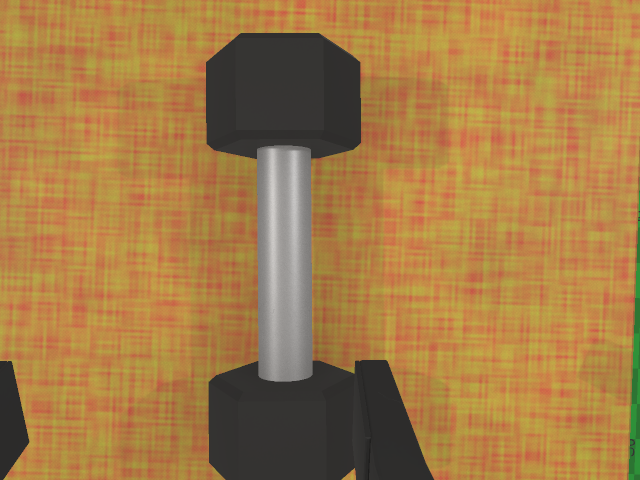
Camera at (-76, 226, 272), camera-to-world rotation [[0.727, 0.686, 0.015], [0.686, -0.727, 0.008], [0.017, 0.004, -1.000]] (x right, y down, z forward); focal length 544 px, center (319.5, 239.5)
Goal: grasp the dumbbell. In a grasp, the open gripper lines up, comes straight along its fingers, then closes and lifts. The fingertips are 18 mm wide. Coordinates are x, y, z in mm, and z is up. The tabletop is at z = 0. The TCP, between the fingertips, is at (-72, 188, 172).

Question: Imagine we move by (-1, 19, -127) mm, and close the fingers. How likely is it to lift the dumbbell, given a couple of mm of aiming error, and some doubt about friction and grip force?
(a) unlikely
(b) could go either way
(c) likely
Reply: a

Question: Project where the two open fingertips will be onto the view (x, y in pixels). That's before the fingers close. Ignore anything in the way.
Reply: (214, 275) and (359, 276)
